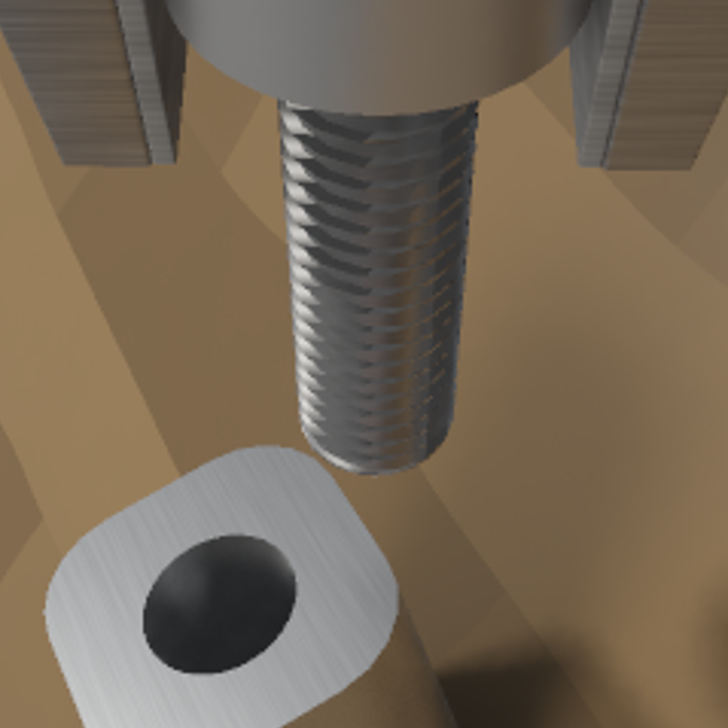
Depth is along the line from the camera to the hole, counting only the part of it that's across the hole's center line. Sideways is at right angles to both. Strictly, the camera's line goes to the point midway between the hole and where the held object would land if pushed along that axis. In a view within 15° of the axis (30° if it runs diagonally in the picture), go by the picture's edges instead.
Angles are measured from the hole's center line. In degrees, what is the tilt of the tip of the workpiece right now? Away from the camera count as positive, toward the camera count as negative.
+11.3°
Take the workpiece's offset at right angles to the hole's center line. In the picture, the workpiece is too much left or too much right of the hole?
Too much right
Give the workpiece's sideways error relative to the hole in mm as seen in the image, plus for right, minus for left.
+23.1 mm
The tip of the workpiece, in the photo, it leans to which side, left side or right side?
left
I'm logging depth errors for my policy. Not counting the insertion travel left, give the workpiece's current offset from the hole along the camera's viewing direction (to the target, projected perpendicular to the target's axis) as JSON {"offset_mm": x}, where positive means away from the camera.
{"offset_mm": 0.7}
